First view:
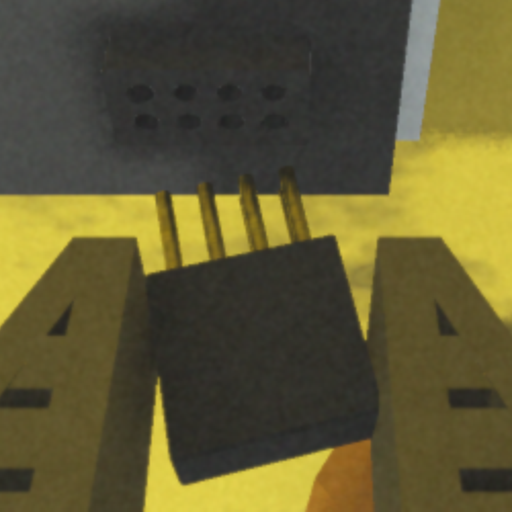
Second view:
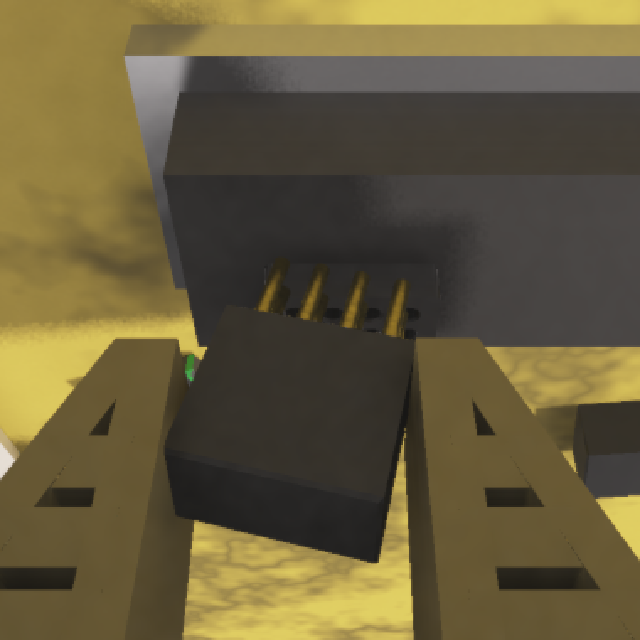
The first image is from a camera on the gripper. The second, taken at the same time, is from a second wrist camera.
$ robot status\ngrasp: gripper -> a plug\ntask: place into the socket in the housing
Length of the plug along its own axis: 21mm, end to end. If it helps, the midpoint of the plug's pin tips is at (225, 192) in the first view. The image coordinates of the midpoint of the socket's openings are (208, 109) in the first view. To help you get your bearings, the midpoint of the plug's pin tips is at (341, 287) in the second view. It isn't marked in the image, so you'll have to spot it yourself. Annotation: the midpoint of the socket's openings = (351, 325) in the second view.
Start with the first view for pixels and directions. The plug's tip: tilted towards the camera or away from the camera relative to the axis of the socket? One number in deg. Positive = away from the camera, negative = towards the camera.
-7

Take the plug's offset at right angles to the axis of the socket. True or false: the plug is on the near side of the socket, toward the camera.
False

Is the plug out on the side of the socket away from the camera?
Yes

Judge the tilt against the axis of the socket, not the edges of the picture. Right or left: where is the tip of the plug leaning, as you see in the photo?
left

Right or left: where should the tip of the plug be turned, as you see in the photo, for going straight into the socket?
right
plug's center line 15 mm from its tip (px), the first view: (261, 365)
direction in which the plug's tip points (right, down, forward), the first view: [-0.23, -0.77, 0.59]
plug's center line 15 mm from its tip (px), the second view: (294, 433)
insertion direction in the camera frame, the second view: [0.00, -0.70, 0.71]
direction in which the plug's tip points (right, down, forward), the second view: [0.23, -0.57, 0.79]
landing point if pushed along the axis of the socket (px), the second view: (341, 270)
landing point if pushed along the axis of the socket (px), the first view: (227, 175)

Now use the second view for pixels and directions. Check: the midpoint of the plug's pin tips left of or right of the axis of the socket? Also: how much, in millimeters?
0.9 mm left
